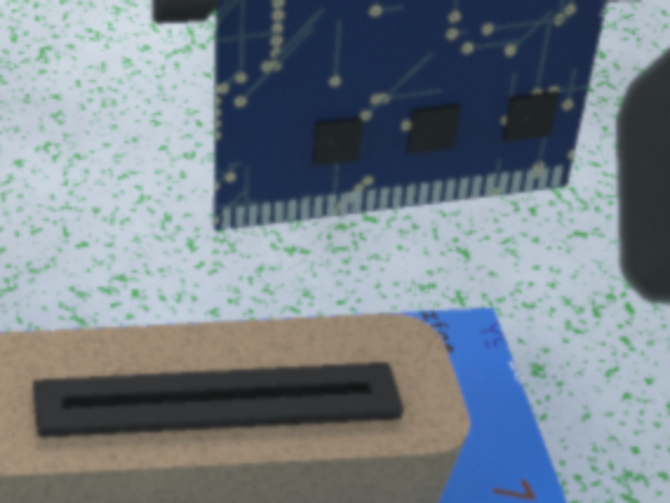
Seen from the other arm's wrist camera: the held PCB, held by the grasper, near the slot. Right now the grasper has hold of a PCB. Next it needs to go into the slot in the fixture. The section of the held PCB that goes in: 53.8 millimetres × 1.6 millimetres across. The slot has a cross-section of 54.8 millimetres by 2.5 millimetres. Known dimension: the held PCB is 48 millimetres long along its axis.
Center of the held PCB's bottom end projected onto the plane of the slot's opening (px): [337, 379]
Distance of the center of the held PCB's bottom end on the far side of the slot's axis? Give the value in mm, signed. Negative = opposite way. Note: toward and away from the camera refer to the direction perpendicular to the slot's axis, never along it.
9.4
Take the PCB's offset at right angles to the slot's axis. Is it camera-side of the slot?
No.
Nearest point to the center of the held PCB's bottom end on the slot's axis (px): [249, 223]
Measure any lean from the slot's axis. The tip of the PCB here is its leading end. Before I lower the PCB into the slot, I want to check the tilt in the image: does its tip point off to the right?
Yes
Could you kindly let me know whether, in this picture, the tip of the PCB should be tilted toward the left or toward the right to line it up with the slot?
The tip should be tilted toward the left.
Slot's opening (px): [216, 394]
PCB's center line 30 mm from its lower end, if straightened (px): [438, 36]
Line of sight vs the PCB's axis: 57°
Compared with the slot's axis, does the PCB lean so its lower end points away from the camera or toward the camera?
Toward
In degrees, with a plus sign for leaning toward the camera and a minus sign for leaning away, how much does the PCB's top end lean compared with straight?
-6°
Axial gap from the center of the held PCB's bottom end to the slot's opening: 39.5 mm
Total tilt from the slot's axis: 10°
